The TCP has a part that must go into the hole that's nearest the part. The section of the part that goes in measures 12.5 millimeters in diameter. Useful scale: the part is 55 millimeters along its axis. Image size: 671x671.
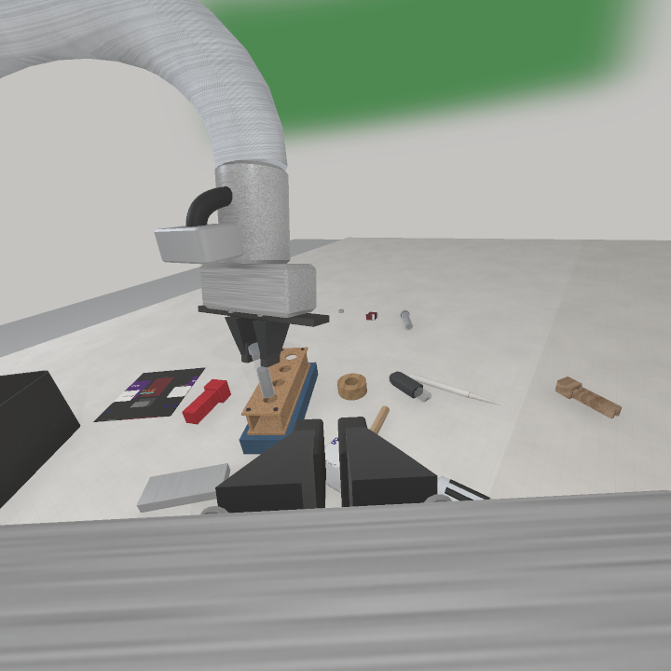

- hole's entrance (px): (270, 398)
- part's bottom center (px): (268, 394)
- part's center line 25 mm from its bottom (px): (263, 373)
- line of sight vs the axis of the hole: 55 degrees
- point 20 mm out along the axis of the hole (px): (266, 381)
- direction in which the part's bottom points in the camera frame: [0.11, 0.89, 0.44]
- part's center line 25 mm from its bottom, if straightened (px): (263, 373)
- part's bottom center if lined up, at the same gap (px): (269, 393)
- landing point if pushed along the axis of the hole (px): (269, 399)

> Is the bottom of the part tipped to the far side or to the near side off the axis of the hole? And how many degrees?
0 degrees

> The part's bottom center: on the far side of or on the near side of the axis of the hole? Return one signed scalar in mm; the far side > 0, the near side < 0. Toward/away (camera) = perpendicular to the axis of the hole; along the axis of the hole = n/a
-1.2

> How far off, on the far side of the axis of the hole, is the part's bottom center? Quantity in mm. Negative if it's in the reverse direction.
-1.2
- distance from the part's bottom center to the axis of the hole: 1.5 mm
